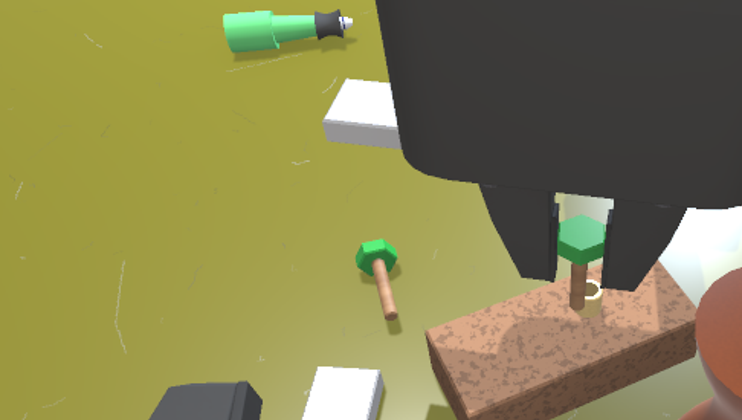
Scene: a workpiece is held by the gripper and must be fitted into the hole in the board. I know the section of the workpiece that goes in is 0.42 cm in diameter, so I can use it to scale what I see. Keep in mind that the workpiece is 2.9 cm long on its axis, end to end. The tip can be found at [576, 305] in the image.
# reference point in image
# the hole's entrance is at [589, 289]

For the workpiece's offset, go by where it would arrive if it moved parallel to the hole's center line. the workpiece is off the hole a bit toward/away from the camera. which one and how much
toward, 6 mm
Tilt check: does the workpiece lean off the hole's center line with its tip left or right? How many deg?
0 deg
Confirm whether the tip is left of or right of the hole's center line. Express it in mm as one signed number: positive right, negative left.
-3
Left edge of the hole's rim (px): [579, 288]
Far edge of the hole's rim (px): [589, 282]
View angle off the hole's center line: 40 deg
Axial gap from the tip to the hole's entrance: 0 mm
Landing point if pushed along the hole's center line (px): [576, 306]
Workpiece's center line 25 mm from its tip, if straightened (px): [580, 242]
